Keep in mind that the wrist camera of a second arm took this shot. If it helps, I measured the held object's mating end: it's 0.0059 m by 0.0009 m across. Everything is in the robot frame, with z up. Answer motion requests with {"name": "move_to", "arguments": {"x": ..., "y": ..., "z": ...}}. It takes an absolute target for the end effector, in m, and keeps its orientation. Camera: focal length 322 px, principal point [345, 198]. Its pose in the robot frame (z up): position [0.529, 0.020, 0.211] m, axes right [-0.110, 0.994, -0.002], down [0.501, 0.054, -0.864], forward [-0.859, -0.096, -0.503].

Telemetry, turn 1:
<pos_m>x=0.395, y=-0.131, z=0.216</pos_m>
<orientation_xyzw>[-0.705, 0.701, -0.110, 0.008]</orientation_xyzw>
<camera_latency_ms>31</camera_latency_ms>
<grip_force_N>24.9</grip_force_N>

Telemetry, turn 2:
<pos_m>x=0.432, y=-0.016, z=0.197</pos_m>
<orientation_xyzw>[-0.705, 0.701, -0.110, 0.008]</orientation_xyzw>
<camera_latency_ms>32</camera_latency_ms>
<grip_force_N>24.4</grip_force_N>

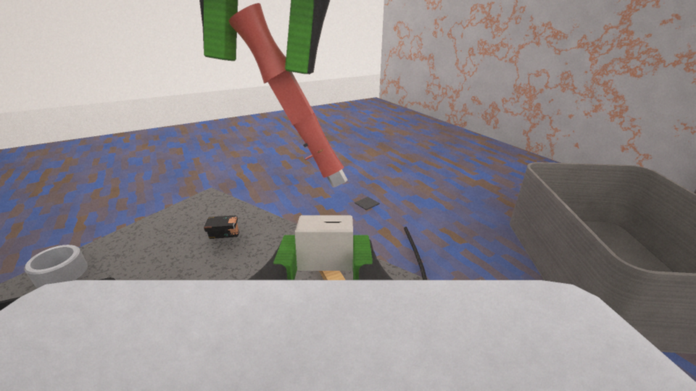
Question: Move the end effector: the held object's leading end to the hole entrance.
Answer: {"name": "move_to", "arguments": {"x": 0.436, "y": -0.018, "z": 0.184}}
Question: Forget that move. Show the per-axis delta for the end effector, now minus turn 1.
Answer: x=0.037, y=0.115, z=-0.019
